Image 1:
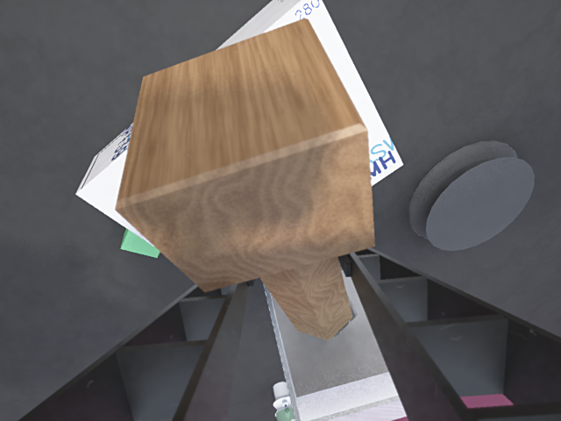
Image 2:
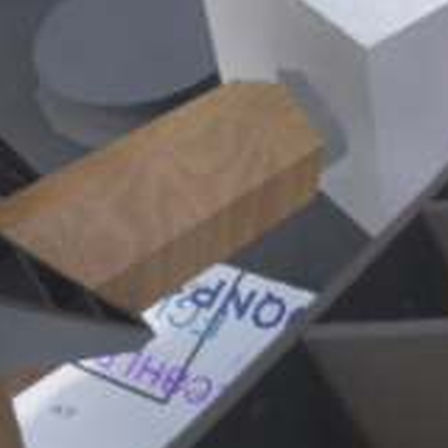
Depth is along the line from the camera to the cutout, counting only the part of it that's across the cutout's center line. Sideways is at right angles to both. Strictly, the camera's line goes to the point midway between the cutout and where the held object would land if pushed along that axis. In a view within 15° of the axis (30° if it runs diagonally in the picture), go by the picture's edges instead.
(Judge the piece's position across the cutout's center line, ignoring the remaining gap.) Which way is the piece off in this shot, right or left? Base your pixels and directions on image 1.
It's off to the left.
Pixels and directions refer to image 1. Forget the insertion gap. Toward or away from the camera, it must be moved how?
Away from the camera
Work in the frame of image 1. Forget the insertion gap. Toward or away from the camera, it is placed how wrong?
Too much toward the camera
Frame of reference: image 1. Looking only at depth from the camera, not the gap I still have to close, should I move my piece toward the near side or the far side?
Toward the far side.
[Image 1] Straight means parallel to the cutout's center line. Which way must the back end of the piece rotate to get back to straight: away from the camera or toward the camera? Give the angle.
Away from the camera, 15.1°
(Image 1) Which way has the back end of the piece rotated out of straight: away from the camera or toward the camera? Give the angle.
Toward the camera, 15.1°
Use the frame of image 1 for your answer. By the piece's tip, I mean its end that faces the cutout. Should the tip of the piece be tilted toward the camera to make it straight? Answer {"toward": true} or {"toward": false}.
{"toward": true}
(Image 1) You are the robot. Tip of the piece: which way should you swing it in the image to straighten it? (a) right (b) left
b
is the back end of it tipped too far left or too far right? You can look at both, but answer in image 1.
left
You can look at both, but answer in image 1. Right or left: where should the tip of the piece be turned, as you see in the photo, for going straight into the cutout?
left
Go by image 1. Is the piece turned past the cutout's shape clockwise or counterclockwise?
clockwise
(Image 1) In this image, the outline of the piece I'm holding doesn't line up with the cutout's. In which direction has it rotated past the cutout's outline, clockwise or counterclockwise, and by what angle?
Clockwise, 6.1°.
